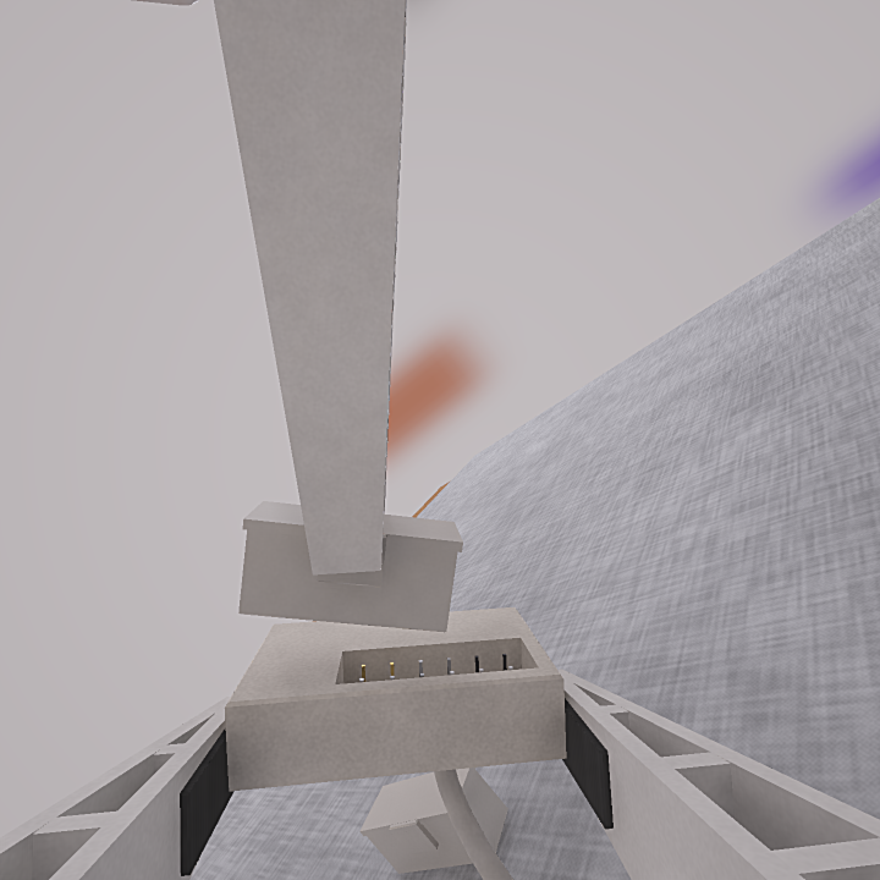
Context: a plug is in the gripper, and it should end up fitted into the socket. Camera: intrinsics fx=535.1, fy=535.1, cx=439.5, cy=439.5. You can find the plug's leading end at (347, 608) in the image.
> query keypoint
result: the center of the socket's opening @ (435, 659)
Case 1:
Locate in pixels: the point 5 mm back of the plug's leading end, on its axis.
(350, 584)
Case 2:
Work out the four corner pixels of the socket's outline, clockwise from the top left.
(342, 651), (520, 637), (538, 667), (335, 684)
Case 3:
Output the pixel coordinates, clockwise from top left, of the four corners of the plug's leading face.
(257, 585), (439, 602), (446, 633), (238, 614)
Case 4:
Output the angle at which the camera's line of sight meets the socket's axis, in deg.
66
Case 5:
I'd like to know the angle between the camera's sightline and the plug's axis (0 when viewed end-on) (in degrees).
66
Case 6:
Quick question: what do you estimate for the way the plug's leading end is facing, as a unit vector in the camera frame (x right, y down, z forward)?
[-0.13, 0.99, 0.09]
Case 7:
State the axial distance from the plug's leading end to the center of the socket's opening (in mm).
12.0
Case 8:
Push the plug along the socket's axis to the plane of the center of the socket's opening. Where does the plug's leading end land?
(350, 666)
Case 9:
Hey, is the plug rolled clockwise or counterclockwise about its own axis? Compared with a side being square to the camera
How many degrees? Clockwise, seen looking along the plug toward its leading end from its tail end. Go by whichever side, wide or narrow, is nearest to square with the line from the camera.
2 deg clockwise
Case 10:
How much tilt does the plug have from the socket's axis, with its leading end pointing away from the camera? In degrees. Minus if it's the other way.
+4
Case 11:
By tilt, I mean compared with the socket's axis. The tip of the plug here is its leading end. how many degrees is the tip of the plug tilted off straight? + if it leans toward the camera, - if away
-4°
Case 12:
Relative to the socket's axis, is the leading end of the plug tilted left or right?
Left
